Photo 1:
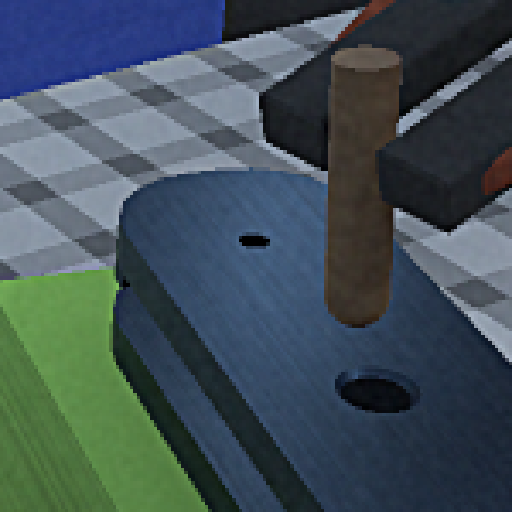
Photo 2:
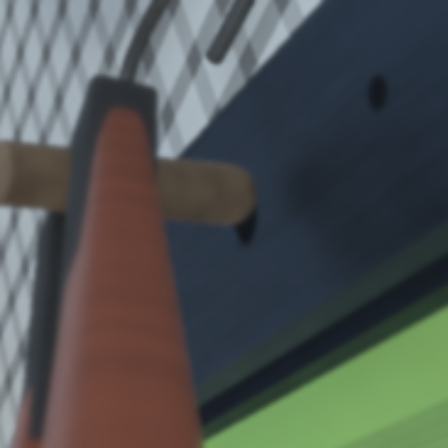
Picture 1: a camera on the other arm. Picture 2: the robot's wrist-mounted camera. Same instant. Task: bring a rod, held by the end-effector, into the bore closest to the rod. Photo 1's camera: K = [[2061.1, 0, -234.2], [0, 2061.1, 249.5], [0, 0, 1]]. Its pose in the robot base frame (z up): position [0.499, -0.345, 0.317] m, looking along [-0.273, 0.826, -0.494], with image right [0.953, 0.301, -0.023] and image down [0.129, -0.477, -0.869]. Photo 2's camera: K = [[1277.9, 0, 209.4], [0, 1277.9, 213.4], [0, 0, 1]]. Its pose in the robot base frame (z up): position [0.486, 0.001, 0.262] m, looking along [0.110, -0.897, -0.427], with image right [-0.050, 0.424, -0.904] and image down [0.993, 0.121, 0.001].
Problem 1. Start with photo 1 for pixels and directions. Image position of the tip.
[355, 323]

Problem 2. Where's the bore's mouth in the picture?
[377, 389]

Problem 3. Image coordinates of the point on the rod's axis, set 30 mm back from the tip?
[365, 75]

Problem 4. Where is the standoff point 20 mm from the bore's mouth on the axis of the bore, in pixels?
[400, 231]

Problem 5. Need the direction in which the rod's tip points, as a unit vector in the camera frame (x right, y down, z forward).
[0.08, 0.91, 0.42]

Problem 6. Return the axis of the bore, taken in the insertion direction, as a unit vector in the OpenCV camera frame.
[0.02, 0.87, 0.49]

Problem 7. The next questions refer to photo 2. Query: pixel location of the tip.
[252, 196]

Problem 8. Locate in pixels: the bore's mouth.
[240, 214]

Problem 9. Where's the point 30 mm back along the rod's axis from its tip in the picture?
[17, 174]

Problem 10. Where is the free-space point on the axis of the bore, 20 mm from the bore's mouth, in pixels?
[92, 214]

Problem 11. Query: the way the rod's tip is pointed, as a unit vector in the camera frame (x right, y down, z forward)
[0.87, 0.07, 0.49]

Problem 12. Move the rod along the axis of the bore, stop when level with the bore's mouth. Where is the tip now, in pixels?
[273, 196]

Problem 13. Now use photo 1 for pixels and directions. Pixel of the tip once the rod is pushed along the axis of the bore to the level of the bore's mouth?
[352, 345]

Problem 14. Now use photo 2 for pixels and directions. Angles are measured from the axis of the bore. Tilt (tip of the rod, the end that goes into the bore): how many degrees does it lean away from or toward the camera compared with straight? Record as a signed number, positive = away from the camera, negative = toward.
4.2°

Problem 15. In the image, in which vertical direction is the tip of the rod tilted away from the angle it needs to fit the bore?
Down

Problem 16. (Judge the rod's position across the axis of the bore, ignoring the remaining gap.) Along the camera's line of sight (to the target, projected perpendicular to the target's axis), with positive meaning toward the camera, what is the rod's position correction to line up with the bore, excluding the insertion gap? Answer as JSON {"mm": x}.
{"mm": -9.0}

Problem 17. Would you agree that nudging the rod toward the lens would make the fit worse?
Yes

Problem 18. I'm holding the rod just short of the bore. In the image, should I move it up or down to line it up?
down

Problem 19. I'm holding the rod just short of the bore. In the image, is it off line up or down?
up
